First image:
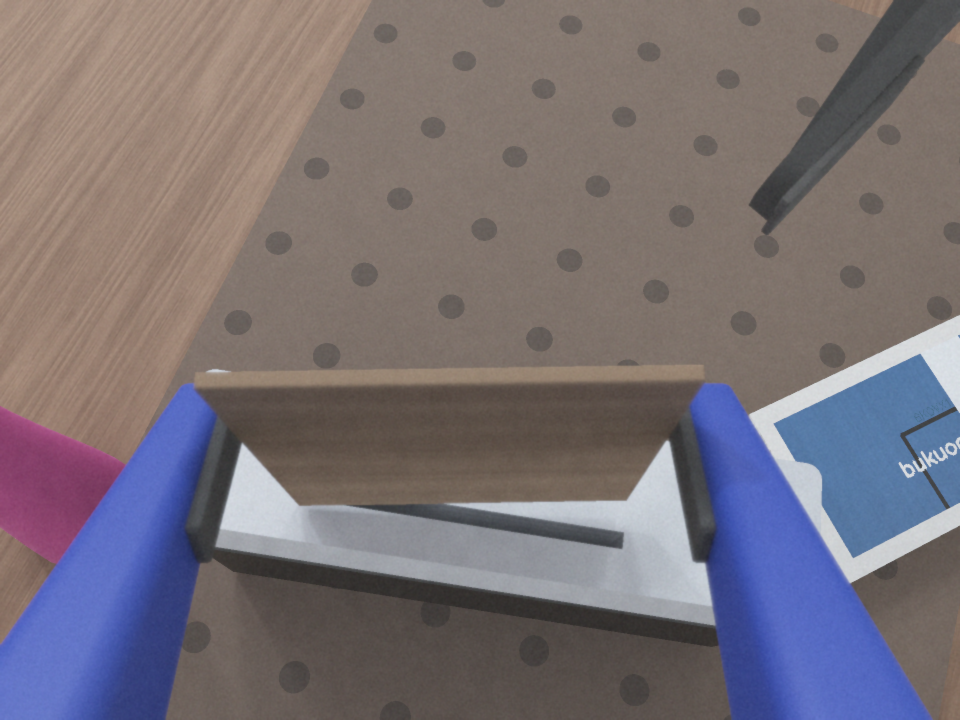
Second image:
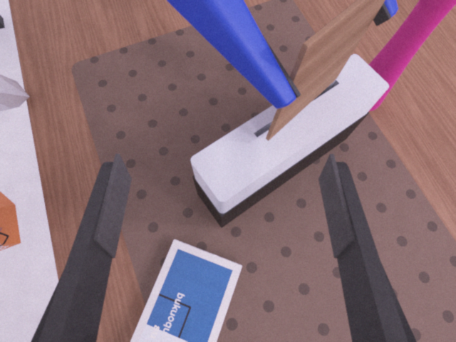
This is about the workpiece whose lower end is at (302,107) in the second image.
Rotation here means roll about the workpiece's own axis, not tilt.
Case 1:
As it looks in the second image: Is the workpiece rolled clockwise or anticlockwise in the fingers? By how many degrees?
Anticlockwise, 1°
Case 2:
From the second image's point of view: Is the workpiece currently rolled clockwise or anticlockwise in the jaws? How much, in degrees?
Anticlockwise, 1°
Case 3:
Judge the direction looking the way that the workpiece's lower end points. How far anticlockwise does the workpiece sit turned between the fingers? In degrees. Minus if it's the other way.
+1
